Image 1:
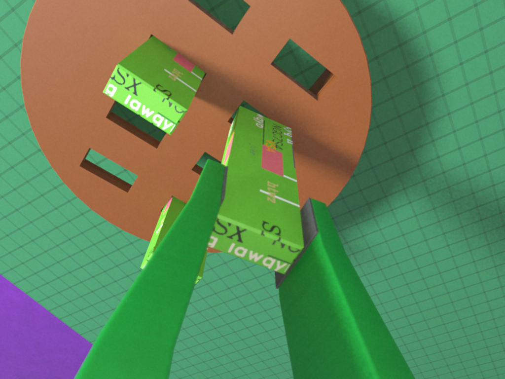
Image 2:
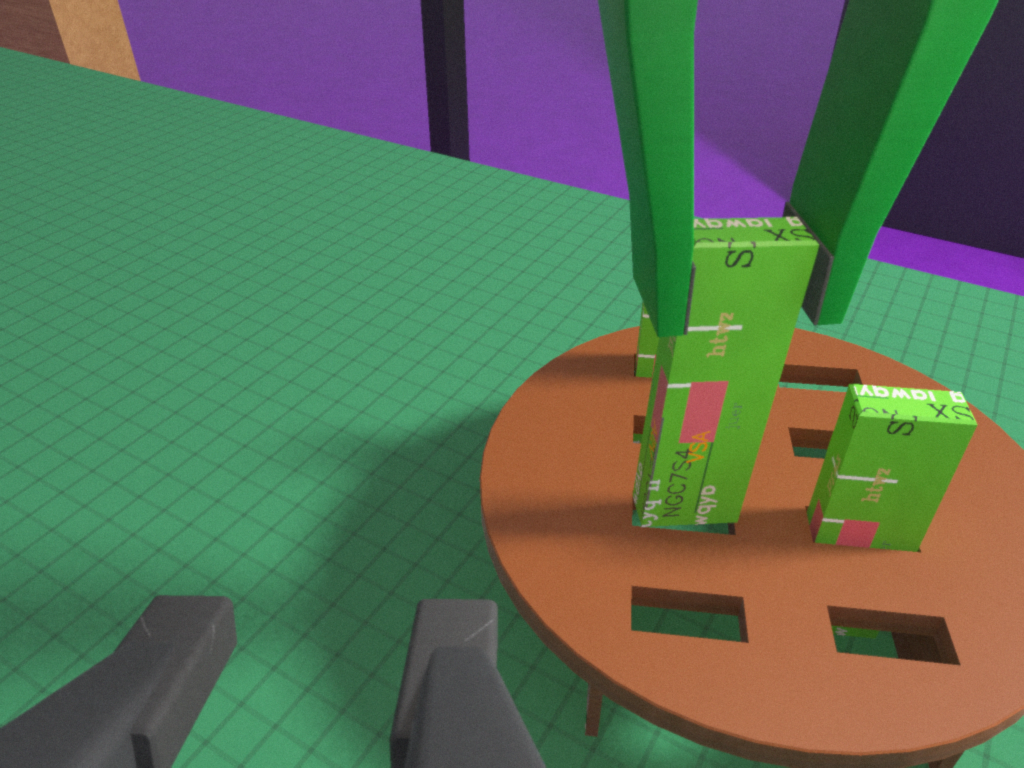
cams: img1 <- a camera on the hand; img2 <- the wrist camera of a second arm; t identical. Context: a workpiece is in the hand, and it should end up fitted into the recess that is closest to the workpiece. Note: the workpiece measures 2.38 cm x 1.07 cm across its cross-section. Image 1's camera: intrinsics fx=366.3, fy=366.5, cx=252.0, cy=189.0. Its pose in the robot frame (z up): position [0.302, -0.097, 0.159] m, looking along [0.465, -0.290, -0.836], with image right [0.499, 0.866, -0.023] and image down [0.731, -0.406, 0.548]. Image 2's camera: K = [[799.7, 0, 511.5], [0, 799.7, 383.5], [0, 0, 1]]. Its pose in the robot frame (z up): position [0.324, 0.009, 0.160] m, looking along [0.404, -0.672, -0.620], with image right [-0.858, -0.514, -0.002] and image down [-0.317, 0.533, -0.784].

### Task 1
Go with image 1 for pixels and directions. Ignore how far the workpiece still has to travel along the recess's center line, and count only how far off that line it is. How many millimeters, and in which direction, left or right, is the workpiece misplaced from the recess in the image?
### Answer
0.7 mm, right
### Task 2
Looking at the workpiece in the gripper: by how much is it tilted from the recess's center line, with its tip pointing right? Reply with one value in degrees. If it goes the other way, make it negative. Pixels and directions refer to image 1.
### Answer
+1
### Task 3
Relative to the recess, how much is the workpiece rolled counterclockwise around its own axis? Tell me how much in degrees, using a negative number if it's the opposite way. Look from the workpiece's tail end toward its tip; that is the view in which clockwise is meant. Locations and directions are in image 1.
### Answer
+12
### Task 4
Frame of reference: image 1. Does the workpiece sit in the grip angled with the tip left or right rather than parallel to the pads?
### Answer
Right
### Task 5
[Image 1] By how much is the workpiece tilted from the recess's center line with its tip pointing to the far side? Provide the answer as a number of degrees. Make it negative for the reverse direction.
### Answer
+1
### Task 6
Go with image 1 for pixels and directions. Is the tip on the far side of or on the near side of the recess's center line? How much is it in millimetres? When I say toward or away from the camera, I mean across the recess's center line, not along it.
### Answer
0.9 mm to the near side
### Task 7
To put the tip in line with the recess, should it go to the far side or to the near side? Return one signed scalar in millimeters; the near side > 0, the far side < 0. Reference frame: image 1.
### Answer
-0.9
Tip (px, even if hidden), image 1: [260, 127]
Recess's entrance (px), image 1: [258, 127]
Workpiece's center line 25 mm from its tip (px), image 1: [258, 153]
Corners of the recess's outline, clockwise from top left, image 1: [243, 99], [290, 133], [273, 152], [227, 121]
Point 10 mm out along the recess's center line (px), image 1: [258, 137]
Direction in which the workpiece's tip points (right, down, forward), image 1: [0.05, -0.54, 0.84]
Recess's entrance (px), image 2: [682, 512]
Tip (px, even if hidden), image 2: [683, 510]
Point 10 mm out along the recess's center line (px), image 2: [688, 484]
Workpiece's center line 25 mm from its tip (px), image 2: [700, 435]
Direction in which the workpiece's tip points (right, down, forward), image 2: [-0.02, 0.78, 0.62]
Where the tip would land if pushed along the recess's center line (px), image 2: [682, 515]
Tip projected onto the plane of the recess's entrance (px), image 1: [260, 125]
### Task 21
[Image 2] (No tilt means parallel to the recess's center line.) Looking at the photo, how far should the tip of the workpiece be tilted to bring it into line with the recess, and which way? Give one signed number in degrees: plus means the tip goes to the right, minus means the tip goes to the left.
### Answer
2°
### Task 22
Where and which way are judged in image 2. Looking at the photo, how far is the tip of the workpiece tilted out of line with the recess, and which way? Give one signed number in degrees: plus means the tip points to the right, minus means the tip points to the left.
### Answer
-2°
